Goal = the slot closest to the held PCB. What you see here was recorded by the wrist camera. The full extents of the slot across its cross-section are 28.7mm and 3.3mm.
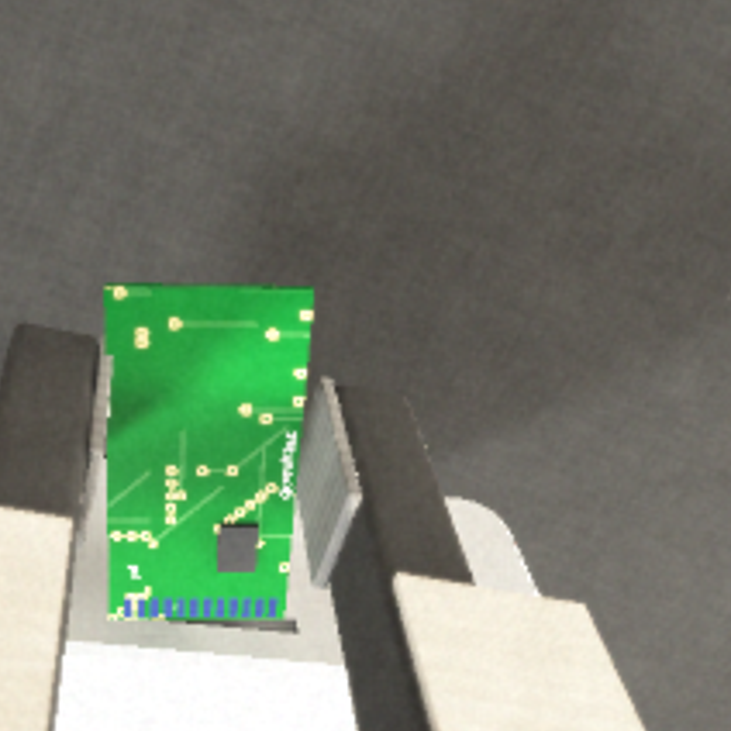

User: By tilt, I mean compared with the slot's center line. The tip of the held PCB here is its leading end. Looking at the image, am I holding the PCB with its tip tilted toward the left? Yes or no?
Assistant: No

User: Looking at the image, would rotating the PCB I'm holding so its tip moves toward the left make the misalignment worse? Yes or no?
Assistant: No

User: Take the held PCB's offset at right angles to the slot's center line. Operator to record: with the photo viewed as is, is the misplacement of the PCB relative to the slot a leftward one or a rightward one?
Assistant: Leftward

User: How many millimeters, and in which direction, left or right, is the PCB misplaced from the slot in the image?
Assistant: 2.0 mm, left

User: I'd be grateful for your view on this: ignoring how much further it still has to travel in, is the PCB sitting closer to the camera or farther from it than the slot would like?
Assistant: closer

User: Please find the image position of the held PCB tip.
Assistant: [196, 615]

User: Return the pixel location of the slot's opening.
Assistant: [209, 618]

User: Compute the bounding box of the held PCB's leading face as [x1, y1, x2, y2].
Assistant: [109, 612, 284, 619]

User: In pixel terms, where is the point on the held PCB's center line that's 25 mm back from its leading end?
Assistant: [202, 480]

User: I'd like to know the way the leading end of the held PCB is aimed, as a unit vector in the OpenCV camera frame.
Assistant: [-0.03, 0.88, 0.48]

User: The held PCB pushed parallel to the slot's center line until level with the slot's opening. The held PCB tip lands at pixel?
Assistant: [193, 632]

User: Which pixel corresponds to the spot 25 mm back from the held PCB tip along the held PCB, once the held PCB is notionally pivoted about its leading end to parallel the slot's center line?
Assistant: [224, 485]
